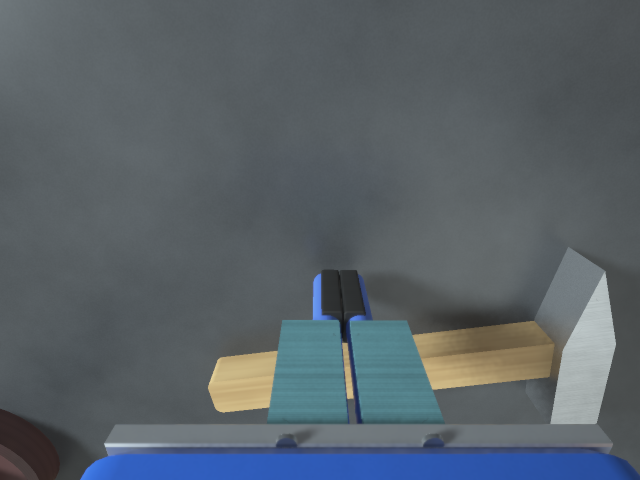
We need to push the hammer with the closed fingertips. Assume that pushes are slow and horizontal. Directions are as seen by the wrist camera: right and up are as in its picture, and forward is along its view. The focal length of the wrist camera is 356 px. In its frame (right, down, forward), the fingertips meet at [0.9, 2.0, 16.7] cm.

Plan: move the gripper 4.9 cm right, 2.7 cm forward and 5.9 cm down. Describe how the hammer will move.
It slides, and turns counterclockwise by about 25° (seen from above).

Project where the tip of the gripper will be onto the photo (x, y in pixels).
[426, 386]

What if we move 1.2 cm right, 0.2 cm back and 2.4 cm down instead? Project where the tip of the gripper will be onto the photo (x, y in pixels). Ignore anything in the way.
[364, 334]
